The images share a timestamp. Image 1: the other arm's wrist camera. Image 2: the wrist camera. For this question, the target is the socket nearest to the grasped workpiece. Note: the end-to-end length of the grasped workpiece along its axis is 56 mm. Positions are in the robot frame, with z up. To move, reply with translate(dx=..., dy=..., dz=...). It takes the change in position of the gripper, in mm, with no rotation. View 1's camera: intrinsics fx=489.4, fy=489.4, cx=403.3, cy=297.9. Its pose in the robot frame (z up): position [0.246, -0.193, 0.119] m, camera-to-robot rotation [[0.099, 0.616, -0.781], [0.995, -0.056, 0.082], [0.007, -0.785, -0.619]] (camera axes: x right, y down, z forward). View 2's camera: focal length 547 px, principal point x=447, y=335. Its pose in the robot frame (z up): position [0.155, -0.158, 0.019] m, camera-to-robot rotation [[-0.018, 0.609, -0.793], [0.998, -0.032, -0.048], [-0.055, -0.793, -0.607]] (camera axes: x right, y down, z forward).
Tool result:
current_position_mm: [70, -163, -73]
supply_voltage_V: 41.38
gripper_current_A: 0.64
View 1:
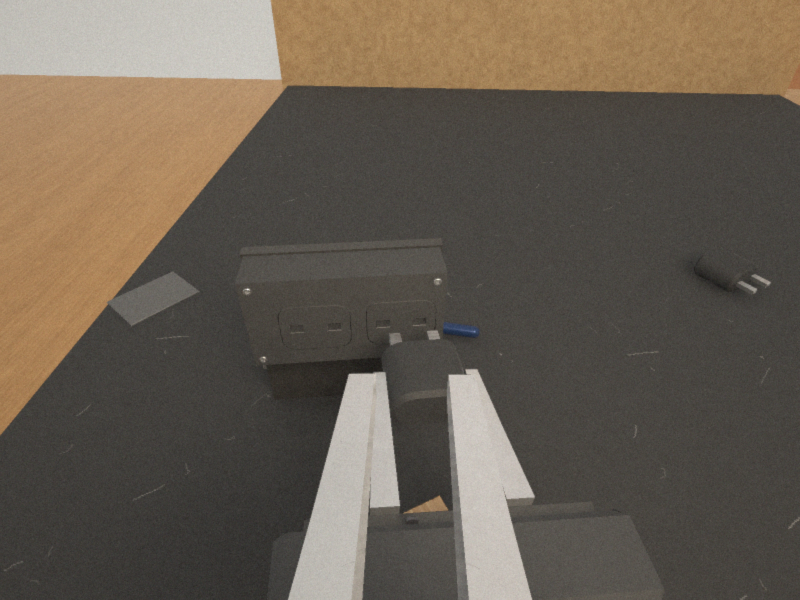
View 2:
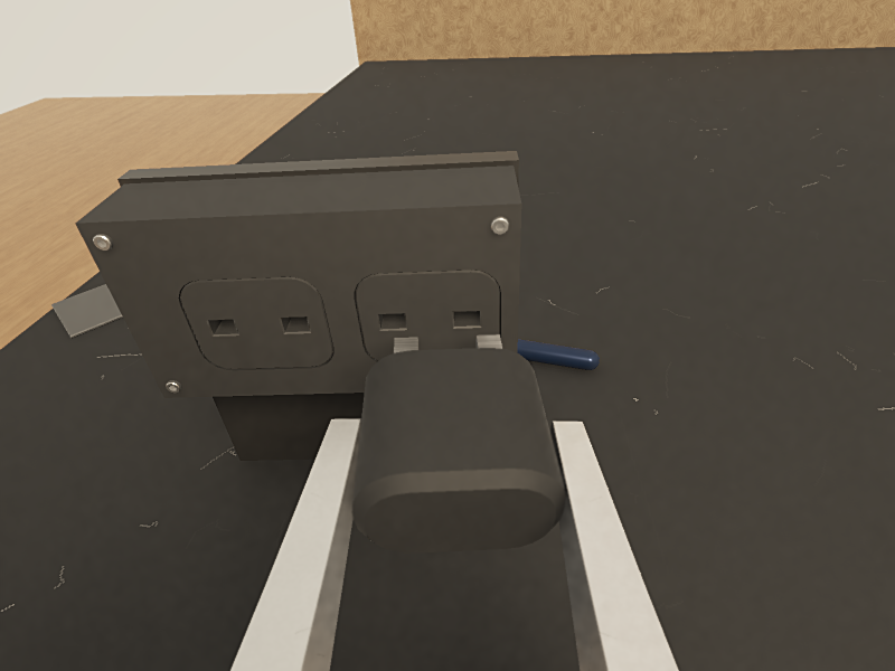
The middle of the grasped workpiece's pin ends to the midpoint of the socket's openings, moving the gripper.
translate(dx=-13, dy=-6, dz=-3)
